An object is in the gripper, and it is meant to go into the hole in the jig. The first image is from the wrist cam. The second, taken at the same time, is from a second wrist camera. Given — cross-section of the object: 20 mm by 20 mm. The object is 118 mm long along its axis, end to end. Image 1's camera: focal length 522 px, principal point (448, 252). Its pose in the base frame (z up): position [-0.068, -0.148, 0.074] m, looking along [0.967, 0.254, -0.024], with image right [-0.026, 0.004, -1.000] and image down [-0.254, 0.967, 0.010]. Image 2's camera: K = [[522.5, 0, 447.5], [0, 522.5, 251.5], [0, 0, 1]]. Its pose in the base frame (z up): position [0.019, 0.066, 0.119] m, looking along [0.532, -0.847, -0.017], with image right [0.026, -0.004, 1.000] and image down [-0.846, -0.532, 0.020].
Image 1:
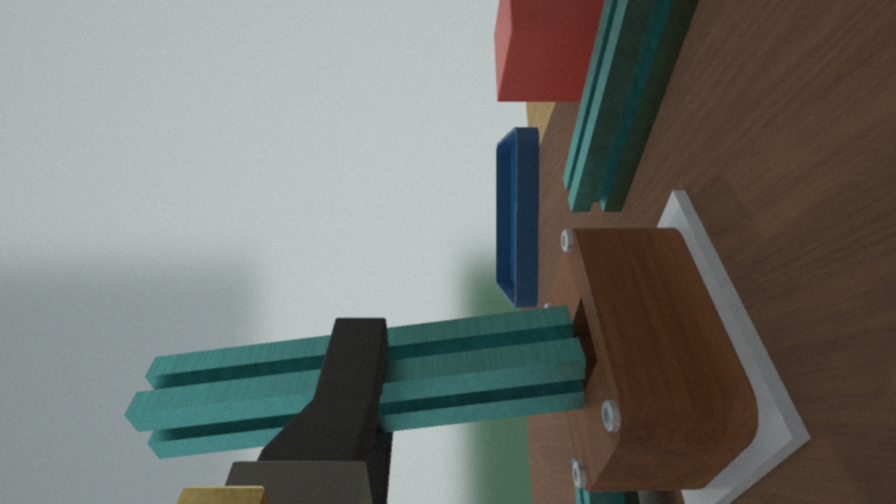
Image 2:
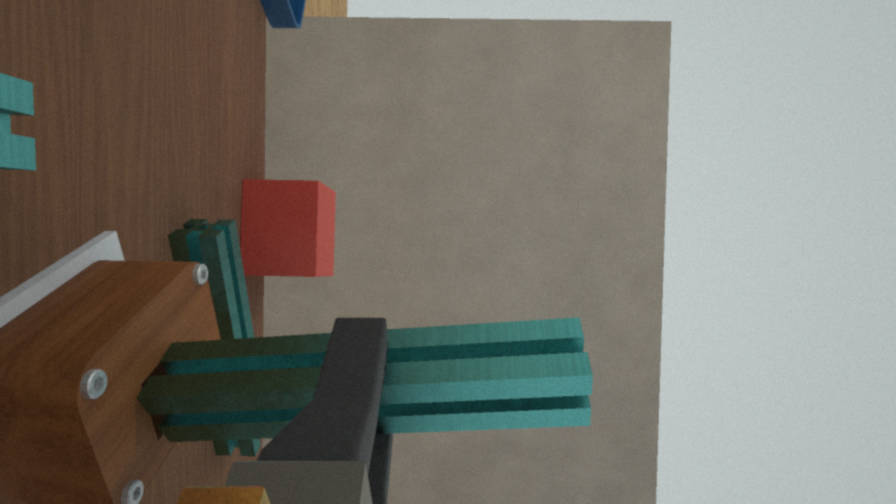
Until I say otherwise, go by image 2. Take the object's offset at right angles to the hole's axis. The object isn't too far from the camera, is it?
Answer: No, it isn't.
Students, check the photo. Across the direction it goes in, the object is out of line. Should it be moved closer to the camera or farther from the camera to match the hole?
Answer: Farther
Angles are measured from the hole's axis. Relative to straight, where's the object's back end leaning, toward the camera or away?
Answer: It's leaning toward the camera.
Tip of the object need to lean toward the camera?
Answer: Yes
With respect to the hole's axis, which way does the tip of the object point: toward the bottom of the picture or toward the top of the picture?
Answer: down
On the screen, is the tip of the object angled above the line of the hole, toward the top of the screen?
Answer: No
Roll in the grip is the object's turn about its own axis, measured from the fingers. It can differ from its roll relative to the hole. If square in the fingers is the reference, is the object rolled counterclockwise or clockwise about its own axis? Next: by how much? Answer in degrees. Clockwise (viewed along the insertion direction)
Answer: 0°
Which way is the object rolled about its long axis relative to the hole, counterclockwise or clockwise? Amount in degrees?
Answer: 11° counterclockwise
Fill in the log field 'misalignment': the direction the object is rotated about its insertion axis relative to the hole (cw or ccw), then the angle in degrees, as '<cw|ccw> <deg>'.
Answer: ccw 11
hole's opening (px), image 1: (581, 347)
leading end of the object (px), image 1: (575, 356)
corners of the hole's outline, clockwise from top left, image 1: (581, 295), (597, 360), (581, 399), (567, 337)
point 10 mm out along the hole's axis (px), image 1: (545, 348)
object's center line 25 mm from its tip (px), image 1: (484, 367)
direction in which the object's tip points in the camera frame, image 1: [0.99, -0.13, -0.04]
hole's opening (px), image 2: (168, 389)
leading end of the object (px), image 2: (170, 391)
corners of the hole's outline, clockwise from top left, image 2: (178, 340), (191, 393), (158, 441), (140, 384)
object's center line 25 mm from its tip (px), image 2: (251, 387)
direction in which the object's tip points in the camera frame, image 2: [-0.99, 0.08, 0.11]
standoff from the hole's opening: 2 mm
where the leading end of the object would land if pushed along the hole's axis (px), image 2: (164, 391)
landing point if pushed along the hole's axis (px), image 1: (582, 356)
